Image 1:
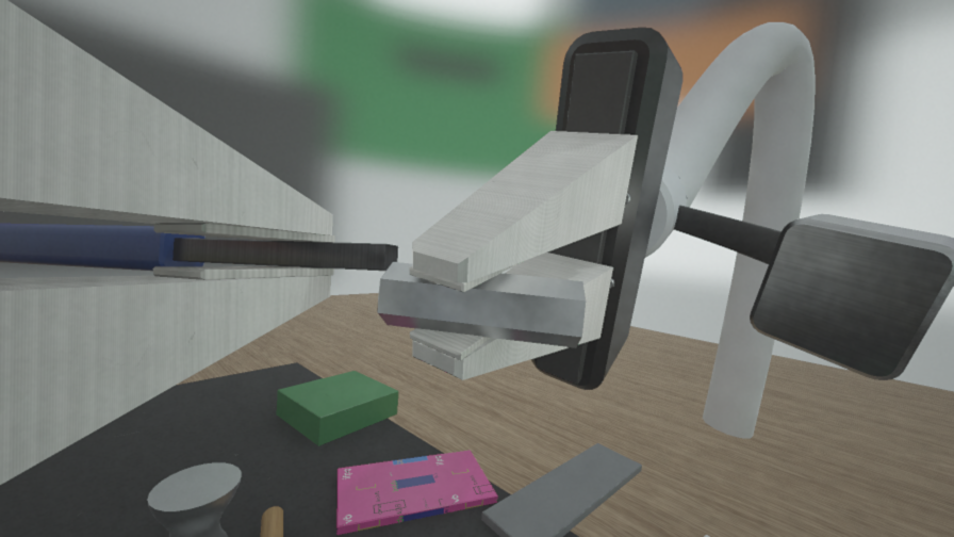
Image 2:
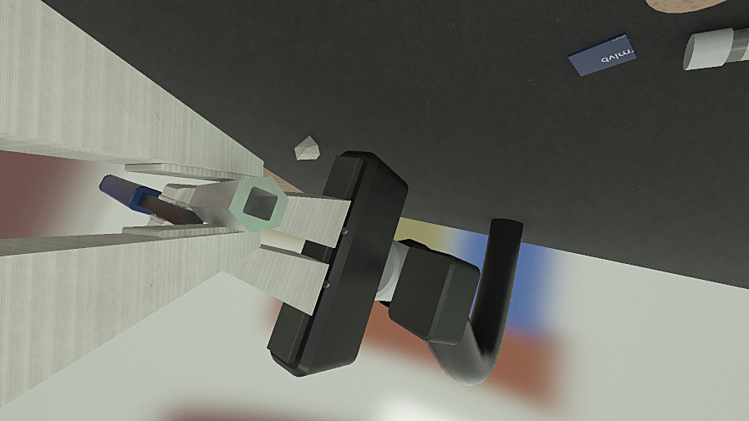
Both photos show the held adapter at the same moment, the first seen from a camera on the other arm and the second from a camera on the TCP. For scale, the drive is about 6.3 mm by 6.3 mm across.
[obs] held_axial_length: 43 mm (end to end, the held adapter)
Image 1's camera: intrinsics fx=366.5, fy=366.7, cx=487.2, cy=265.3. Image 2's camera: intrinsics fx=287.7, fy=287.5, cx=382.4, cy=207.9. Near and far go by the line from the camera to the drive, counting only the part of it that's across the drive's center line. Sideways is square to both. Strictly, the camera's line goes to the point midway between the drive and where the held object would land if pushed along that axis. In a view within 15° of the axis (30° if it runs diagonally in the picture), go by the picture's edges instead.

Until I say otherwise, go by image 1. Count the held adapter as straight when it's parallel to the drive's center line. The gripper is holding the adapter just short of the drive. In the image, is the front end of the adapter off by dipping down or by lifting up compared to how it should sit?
up
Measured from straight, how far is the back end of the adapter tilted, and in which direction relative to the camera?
8°, away from the camera
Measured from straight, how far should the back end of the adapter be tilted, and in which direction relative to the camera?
8°, toward the camera
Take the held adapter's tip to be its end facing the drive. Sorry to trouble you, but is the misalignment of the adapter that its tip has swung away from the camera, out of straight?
No
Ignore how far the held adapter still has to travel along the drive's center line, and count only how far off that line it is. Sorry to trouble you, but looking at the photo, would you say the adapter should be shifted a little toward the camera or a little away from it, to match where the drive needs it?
away
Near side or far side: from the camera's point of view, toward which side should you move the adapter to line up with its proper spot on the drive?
Far side
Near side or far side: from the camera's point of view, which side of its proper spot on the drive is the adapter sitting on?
Near side
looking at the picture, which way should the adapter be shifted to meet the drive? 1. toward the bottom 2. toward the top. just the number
2
